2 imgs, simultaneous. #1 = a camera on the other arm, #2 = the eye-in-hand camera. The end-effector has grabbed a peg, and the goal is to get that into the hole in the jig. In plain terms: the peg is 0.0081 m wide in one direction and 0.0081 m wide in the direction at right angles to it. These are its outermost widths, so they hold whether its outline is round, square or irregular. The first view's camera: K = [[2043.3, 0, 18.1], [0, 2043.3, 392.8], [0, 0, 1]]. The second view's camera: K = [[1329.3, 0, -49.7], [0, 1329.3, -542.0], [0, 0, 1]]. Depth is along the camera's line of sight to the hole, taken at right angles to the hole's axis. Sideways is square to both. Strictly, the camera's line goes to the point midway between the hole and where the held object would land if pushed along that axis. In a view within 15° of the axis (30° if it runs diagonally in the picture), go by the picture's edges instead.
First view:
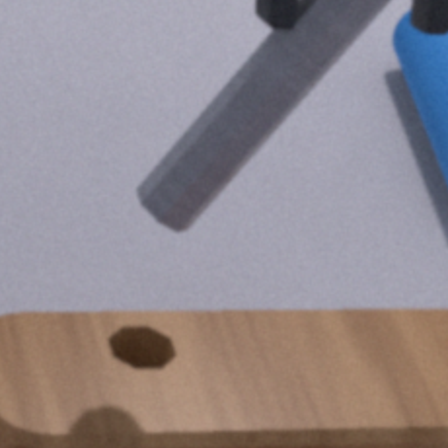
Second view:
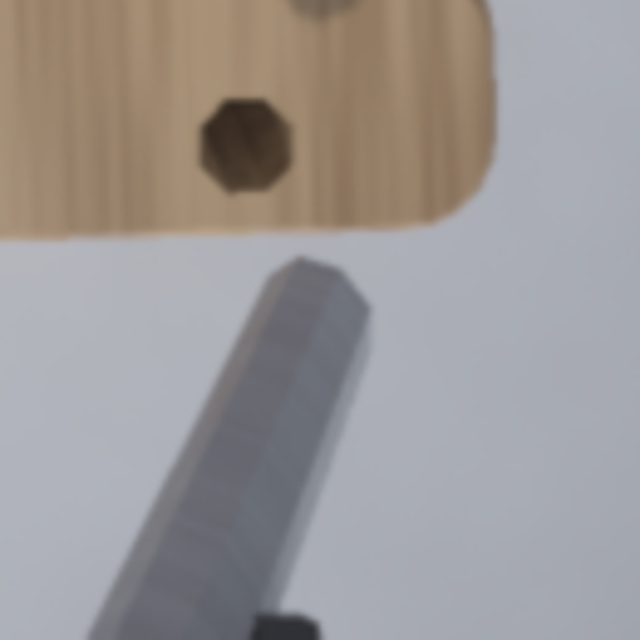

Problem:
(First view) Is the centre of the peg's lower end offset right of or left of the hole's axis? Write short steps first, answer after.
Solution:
Tip at (161, 209), hole at (142, 347)
Gap along the axis ≈ 22.7 mm
Pushed straight in, it lands at (135, 341)
Its miss has a component of 8.3 px left
Scale that way ≈ 7.2 px/mm
Offset = 8.3 / 7.2 = 1.2 mm
=> left

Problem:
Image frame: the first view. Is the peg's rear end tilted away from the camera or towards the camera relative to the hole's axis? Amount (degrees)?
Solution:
away, 11°

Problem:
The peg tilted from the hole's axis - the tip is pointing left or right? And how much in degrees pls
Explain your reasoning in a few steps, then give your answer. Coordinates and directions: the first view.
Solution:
Tip at (161, 209)
30 mm back along its center line: (309, 40)
If it were straight, that would be at (202, 12)
The difference has a component of 112.4 px right
At about 8.09 px/mm, that's 112.4 / 8.09 = 13.9 mm
Its rear end leans asin(13.9 / 30) = 28° that way, so its tip points left
=> left, 28°
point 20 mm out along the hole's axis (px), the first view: (166, 232)
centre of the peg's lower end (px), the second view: (319, 311)
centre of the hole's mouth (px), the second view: (245, 145)
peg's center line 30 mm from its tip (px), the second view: (192, 608)
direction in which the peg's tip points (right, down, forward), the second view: [0.49, -0.03, 0.87]
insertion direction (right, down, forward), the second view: [0.00, 0.00, 1.00]
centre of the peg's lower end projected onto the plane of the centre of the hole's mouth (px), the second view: (254, 159)
